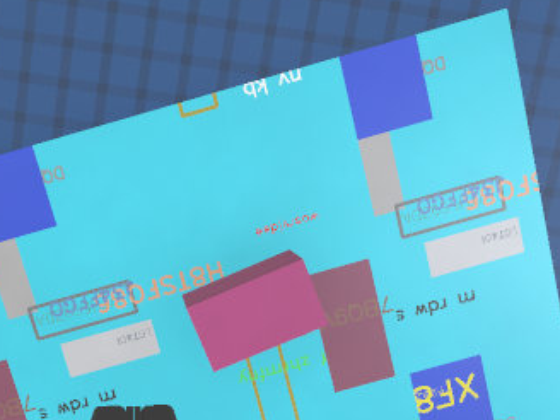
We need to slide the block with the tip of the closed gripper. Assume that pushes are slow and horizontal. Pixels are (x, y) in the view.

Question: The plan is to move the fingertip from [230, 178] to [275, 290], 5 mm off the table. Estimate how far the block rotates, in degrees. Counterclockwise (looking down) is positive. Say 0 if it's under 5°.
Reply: -32
